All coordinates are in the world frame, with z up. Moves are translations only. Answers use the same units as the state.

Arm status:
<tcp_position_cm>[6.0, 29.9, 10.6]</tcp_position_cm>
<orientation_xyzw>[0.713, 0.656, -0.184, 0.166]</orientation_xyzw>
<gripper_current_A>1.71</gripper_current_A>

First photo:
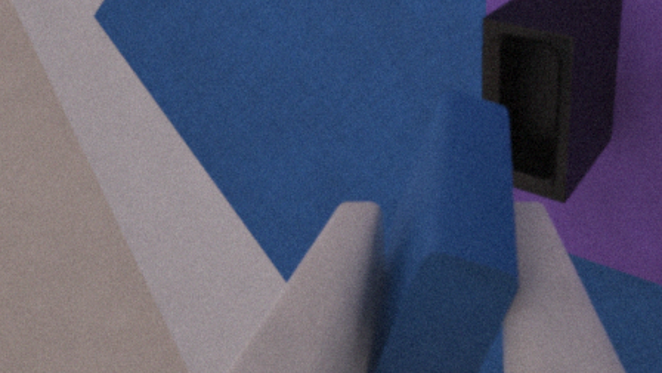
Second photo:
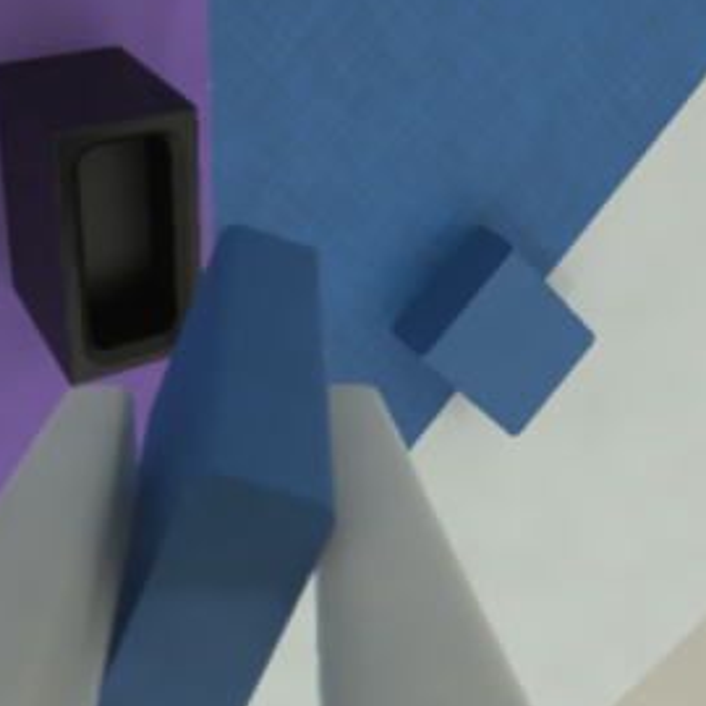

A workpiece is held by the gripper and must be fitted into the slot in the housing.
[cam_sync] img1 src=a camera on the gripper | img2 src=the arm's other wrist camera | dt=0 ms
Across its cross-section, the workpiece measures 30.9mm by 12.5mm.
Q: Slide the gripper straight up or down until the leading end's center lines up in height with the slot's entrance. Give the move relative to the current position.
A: [0.0, 0.0, -2.6]
